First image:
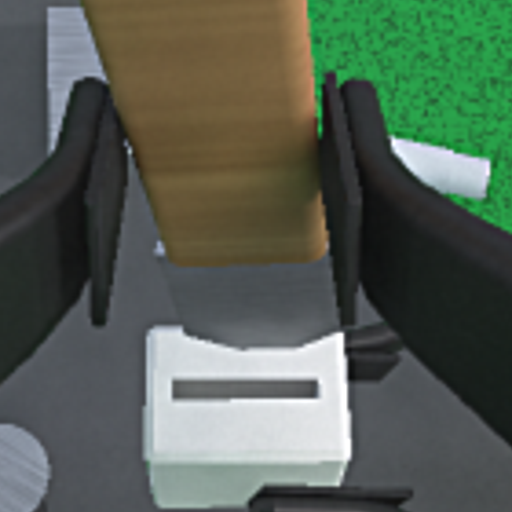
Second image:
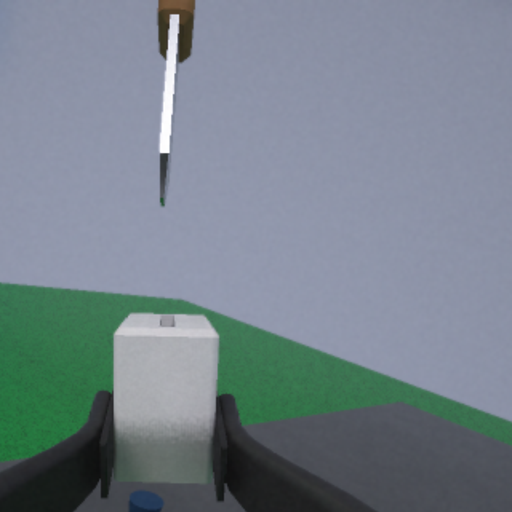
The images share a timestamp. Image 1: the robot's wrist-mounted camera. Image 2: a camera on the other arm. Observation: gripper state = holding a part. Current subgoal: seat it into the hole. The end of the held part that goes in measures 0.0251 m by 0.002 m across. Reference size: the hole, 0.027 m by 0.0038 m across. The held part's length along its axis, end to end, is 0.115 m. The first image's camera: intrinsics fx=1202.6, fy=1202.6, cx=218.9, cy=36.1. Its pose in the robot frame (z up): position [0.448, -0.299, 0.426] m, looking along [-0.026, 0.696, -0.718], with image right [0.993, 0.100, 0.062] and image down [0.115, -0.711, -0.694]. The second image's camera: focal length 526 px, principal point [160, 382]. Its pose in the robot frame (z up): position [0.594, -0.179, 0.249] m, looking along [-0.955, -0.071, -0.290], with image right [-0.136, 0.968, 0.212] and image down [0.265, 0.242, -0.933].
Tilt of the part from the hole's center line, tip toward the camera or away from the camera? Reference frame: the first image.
Toward
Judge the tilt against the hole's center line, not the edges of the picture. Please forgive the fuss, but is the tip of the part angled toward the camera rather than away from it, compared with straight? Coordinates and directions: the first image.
Yes
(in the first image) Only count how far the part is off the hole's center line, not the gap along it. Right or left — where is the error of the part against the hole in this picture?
Right
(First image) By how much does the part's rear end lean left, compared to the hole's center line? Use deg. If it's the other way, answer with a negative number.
+7
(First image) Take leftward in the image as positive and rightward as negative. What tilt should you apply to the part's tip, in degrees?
7°
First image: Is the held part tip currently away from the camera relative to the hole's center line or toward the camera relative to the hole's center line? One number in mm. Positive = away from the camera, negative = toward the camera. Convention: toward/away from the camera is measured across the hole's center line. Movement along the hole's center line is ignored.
-2
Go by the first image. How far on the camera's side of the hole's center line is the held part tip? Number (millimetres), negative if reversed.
+2
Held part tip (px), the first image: [269, 346]
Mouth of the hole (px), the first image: [245, 388]
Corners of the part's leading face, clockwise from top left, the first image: [240, 344], [298, 342], [298, 348], [240, 350]
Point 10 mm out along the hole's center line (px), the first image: [246, 371]
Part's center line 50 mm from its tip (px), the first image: [237, 197]
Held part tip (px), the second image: [162, 202]
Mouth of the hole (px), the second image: [167, 320]
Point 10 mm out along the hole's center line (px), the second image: [168, 282]
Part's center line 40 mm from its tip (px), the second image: [175, 30]
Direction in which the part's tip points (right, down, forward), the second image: [-0.08, 0.99, 0.12]
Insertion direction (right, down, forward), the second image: [-0.02, 0.97, 0.23]
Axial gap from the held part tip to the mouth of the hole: 30 mm
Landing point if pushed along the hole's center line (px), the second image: [159, 321]
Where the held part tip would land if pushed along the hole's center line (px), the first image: [263, 400]
